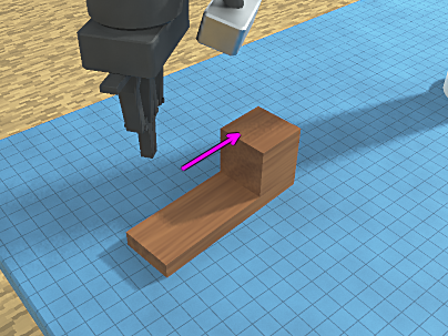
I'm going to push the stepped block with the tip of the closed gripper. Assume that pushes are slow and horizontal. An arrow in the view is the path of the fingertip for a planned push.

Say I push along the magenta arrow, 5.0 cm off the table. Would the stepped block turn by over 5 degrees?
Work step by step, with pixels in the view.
The push goes from [183, 168] to [238, 134].
In the view, it goes mostly right.
The center of mass is at [237, 178]. Projected to the push's height, it's at [238, 154].
The push's line passes above the center of mass.
Pushing right, above the center of mass, turns it clockwise.
Answer: Yes
